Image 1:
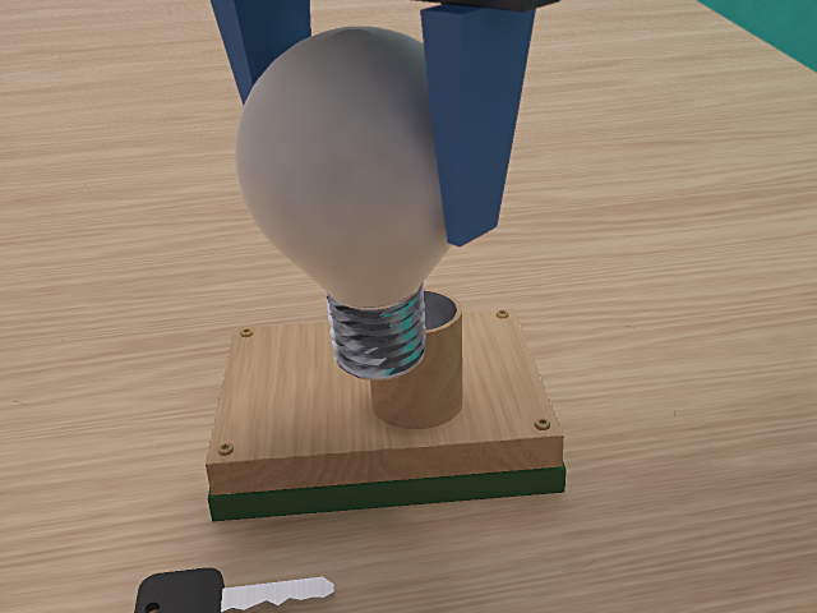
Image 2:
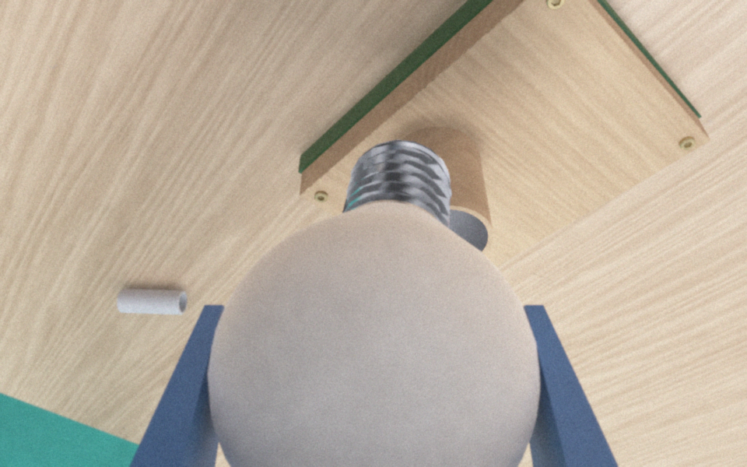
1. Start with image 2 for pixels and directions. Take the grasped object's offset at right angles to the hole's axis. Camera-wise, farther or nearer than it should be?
Nearer
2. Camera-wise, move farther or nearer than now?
Farther
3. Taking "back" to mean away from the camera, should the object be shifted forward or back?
back
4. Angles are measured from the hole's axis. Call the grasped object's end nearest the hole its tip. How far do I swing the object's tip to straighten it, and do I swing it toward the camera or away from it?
9°, toward the camera
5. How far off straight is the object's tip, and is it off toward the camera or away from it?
9°, away from the camera
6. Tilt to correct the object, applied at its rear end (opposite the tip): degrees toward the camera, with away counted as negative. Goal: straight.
-9°
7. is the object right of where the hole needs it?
no
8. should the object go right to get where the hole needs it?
yes
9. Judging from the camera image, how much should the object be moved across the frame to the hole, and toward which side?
10.0 mm toward the right
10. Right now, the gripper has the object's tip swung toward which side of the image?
Right
